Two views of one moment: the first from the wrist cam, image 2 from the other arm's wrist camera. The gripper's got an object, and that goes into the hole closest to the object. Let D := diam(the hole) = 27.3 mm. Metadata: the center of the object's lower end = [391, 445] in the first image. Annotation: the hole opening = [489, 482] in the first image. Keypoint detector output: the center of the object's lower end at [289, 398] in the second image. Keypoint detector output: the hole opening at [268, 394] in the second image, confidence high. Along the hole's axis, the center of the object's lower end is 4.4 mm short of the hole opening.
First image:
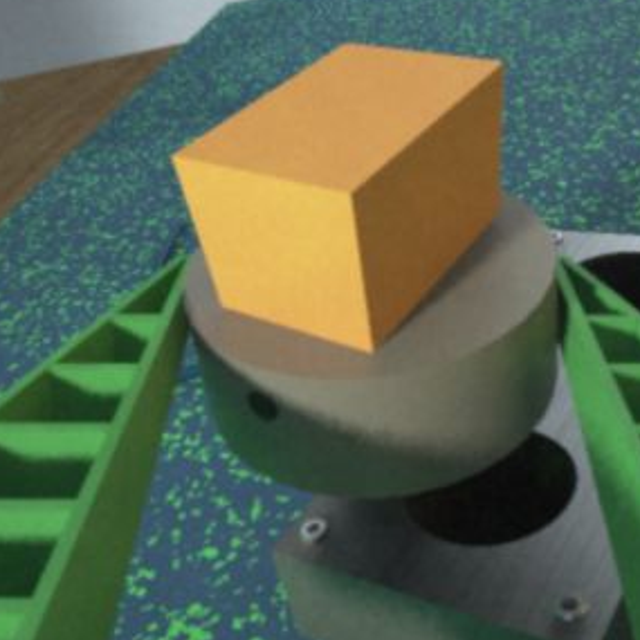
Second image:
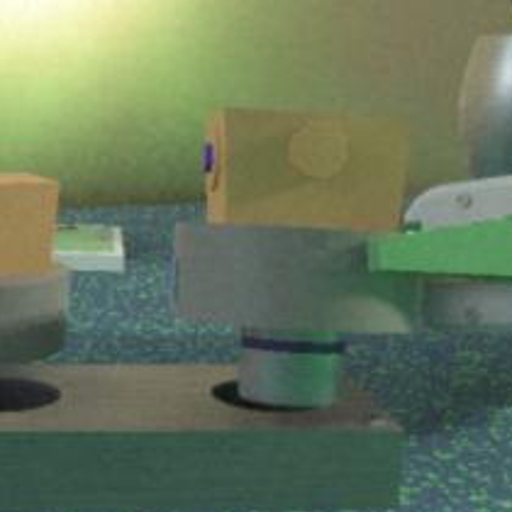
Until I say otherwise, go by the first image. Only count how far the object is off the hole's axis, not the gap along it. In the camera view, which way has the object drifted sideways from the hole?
To the left
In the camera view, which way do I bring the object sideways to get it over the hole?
To the right
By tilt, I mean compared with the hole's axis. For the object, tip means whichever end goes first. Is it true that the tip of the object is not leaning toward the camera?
Yes
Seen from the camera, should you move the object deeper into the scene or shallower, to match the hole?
Shallower
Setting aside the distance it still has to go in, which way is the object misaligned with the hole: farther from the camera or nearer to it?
Farther
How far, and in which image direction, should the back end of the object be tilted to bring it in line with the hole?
6° to the left
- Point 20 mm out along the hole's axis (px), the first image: [467, 383]
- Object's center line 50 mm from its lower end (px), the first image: [359, 199]
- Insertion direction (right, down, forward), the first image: [0.22, 0.90, 0.38]
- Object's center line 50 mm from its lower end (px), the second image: [301, 186]
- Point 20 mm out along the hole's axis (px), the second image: [273, 316]
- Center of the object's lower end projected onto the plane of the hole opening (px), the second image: [288, 416]
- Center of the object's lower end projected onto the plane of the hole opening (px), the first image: [397, 464]
